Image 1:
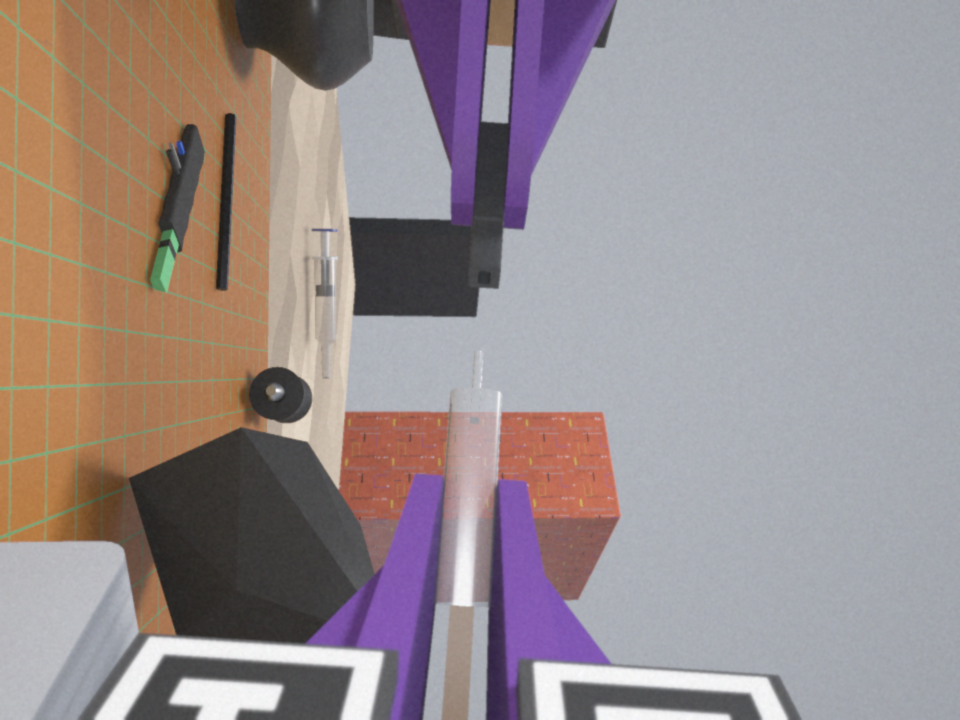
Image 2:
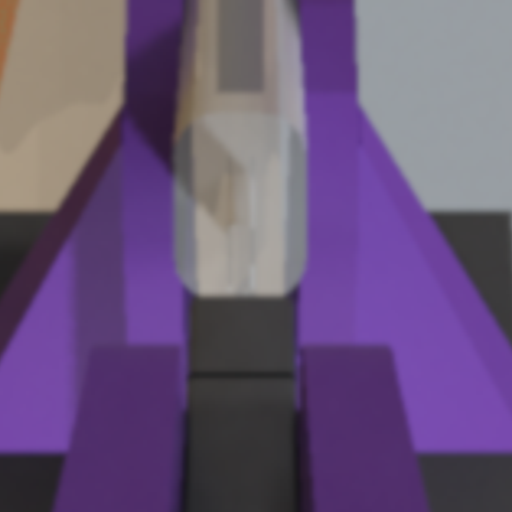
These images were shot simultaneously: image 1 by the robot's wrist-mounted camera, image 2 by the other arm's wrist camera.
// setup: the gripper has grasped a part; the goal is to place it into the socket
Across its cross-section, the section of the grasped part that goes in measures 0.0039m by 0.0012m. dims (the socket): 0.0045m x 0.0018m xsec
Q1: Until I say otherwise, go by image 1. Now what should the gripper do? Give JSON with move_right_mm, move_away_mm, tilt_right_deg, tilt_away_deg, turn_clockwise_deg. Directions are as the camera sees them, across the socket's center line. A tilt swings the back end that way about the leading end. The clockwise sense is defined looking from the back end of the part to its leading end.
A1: {"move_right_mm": 0.1, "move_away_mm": 0.0, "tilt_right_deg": 0, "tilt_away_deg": 0, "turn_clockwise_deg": 0}
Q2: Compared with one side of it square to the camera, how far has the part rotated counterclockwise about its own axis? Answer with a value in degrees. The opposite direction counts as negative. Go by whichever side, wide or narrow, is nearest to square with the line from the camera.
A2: 0
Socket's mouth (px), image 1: [484, 277]
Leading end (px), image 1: [478, 355]
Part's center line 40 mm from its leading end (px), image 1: [458, 668]
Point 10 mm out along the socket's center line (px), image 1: [479, 343]
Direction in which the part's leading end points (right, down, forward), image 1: [0.06, -0.95, 0.32]
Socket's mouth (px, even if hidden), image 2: [241, 369]
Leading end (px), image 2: [240, 258]
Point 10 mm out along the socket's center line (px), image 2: [241, 273]
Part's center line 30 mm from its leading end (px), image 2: [240, 52]
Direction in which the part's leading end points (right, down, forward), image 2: [0.00, 0.31, -0.95]
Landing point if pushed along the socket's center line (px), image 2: [239, 369]
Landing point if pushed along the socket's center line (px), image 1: [483, 277]
